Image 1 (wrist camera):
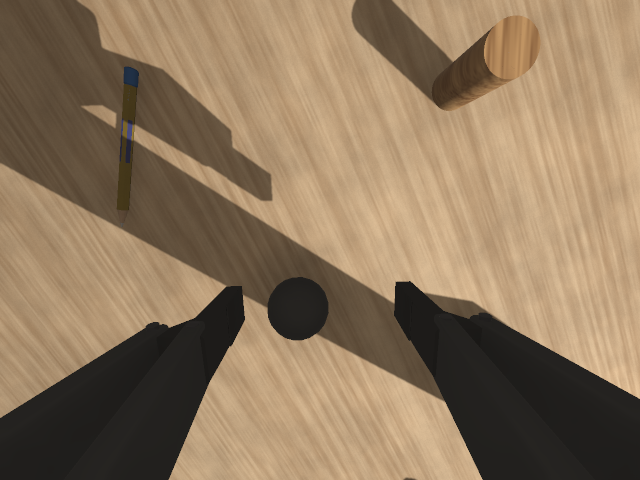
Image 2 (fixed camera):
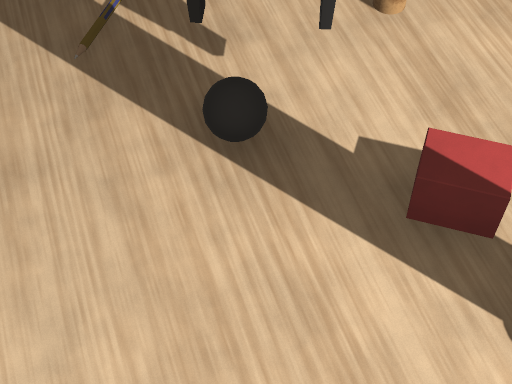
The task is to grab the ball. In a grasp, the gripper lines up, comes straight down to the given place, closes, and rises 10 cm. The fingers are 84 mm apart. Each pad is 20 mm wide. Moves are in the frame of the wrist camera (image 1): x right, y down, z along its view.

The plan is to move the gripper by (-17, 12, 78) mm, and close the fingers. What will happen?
It's held firmly, and lifts cleanly.
